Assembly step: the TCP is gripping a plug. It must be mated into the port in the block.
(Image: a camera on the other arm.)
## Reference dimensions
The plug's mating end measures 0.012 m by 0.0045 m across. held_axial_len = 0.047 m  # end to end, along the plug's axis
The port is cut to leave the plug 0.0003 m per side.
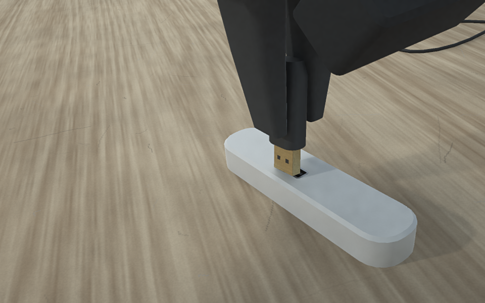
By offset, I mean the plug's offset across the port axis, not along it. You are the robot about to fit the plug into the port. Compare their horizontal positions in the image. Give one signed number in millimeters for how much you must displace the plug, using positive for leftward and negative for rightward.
-2.4 mm
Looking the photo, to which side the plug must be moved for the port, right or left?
Right
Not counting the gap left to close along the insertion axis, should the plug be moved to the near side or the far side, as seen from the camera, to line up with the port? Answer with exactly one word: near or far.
far
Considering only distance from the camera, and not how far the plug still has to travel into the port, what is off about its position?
It is too close to the camera
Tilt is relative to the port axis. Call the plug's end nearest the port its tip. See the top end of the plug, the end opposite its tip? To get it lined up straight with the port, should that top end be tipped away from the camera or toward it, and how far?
Toward the camera, 10 degrees.
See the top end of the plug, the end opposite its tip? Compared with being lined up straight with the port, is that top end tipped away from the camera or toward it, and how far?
Away from the camera, 10 degrees.
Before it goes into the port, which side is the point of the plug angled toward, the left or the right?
It's angled toward the left.
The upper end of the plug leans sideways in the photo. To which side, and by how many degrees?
Right, 3°
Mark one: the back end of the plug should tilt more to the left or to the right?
left
